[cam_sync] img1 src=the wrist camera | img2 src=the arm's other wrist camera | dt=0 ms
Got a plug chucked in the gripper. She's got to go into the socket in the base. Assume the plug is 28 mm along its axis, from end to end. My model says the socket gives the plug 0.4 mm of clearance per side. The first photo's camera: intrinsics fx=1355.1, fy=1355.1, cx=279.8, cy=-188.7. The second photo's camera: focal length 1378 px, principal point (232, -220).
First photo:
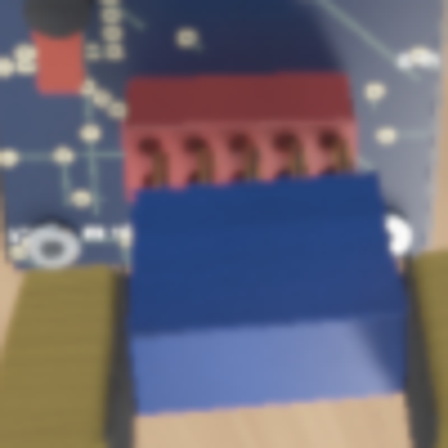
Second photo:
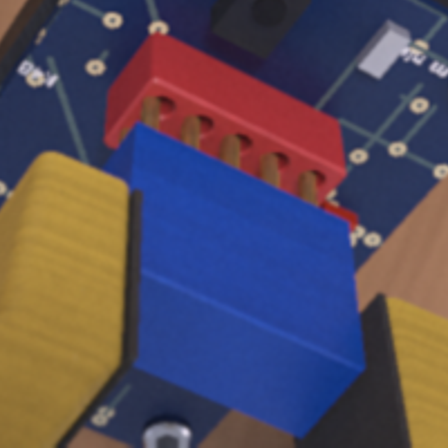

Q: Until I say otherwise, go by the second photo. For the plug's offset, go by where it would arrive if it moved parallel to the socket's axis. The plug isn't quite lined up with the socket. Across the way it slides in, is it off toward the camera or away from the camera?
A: toward
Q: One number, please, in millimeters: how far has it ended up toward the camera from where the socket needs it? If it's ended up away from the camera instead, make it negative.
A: +1 mm
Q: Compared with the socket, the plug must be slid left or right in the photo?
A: Right
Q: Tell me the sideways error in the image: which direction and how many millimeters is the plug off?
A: Left, 1 mm
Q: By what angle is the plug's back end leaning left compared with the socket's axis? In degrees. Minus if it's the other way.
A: 2
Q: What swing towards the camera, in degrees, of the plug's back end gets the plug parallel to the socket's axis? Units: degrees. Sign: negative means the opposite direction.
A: -1
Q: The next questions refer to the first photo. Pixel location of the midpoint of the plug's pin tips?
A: (252, 168)
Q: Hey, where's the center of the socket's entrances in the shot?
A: (240, 163)
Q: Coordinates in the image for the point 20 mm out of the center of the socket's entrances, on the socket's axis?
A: (245, 298)
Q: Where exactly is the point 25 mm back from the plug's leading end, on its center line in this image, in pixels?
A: (268, 343)
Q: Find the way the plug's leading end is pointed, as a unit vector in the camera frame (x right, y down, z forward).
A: [-0.08, -0.45, 0.89]
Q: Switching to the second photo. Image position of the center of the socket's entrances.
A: (226, 159)
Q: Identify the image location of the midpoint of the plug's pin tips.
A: (218, 156)
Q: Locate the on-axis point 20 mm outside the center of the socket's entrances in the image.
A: (231, 297)
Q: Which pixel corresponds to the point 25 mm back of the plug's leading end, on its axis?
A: (216, 331)
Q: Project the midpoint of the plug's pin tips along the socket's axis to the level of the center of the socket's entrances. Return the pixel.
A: (218, 153)
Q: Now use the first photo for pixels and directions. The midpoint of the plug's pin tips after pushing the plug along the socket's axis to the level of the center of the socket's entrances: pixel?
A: (252, 165)
